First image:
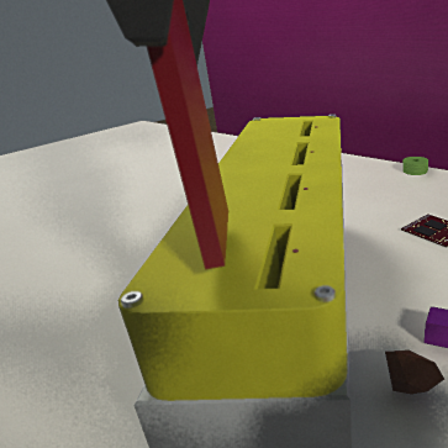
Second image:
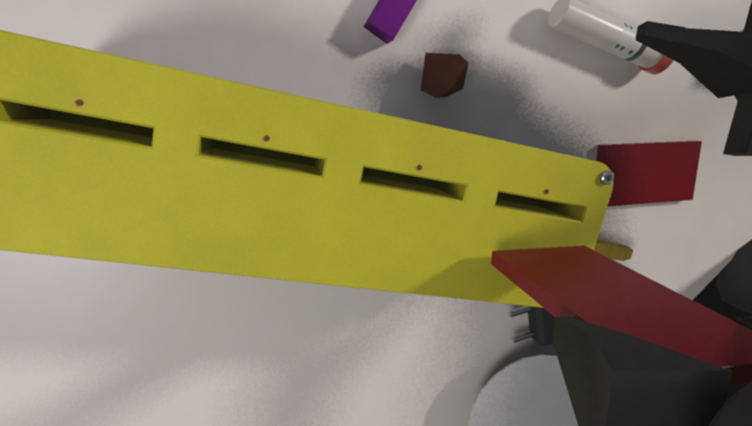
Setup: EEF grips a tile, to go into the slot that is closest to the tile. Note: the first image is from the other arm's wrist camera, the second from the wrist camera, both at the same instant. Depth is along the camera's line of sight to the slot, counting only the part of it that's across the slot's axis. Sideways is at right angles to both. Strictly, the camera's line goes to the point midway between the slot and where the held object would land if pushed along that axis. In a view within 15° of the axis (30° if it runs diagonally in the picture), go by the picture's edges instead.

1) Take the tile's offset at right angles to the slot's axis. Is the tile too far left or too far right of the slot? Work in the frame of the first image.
left
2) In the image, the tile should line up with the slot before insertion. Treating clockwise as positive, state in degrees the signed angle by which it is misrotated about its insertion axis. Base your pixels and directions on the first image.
-11.1°
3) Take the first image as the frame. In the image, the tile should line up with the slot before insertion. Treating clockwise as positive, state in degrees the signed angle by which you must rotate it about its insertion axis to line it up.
+11.1°
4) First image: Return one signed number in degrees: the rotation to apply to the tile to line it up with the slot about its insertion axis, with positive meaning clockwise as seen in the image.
11.1
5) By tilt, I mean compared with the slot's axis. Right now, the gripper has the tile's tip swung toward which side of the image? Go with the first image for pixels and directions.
Right
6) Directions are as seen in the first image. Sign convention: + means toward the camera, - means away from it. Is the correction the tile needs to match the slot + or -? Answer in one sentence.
The correction is +.
